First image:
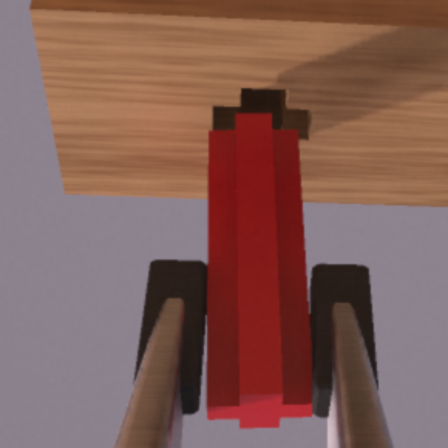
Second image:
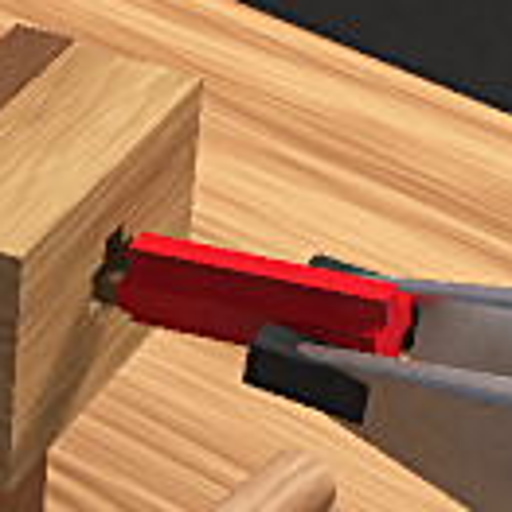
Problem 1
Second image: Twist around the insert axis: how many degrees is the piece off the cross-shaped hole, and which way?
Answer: 2°, counterclockwise

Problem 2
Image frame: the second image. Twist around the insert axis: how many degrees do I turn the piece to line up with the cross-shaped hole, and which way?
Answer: 2°, clockwise

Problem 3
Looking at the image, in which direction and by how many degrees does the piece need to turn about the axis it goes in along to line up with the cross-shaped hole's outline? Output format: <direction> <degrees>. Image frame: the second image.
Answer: clockwise 2

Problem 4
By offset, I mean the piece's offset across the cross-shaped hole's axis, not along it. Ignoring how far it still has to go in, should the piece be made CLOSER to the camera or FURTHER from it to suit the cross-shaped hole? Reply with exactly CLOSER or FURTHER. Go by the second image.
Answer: CLOSER

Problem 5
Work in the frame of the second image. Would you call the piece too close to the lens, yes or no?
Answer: No

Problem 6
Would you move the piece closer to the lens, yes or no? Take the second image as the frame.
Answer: Yes

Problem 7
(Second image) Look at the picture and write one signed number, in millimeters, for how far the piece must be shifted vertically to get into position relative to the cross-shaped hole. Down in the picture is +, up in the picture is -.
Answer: +0.6 mm

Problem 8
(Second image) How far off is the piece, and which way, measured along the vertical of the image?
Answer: 0.6 mm toward the top

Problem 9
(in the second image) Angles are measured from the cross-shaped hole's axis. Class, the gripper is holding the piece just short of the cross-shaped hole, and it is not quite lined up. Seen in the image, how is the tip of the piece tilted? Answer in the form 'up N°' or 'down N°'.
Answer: down 4°

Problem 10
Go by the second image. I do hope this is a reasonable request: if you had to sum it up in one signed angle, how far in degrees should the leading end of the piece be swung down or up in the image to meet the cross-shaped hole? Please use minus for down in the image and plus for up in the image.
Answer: +4°

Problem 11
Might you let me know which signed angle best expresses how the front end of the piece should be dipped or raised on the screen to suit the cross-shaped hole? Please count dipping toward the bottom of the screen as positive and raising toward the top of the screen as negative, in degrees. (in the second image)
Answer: -4°

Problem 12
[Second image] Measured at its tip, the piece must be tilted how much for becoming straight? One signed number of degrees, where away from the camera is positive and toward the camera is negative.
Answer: -5°

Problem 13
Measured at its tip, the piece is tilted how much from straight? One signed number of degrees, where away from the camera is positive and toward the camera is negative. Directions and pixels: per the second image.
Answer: +5°

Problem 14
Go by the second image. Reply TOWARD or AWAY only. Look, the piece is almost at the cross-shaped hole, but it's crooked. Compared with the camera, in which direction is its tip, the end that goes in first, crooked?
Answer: AWAY
